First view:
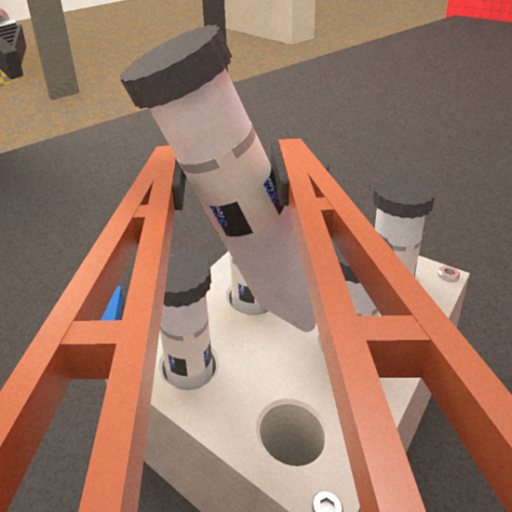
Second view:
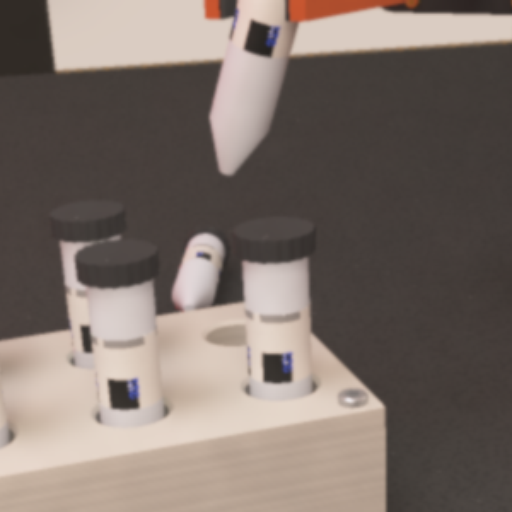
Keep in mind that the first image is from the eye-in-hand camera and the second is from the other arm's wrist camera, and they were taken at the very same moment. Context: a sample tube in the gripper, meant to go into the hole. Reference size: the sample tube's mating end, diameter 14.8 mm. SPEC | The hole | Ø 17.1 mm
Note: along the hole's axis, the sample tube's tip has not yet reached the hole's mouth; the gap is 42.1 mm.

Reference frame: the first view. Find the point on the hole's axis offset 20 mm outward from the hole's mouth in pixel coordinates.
(293, 381)
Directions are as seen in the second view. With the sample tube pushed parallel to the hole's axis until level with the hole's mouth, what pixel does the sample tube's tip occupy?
(236, 327)
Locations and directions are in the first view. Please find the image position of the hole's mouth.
(292, 431)
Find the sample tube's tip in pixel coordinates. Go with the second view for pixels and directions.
(226, 171)
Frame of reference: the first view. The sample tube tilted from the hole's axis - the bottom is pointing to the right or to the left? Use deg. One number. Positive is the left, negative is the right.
-21
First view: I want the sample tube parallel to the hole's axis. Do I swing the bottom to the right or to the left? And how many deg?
left, 21°
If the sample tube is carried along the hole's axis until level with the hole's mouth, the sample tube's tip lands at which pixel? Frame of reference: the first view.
(303, 441)
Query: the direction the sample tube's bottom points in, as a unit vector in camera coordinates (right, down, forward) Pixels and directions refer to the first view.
[0.44, 0.80, 0.39]
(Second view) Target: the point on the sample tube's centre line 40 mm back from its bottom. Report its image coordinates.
(267, 18)
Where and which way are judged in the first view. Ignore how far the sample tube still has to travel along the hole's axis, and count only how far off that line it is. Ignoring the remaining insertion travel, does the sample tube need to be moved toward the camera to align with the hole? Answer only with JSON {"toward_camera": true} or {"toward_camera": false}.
{"toward_camera": false}
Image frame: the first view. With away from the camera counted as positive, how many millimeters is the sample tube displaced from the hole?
-2.2 mm
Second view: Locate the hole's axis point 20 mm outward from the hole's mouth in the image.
(233, 259)
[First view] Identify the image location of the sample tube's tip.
(307, 325)
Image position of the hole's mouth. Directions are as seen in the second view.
(237, 332)
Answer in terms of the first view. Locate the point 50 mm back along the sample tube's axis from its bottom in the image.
(214, 141)
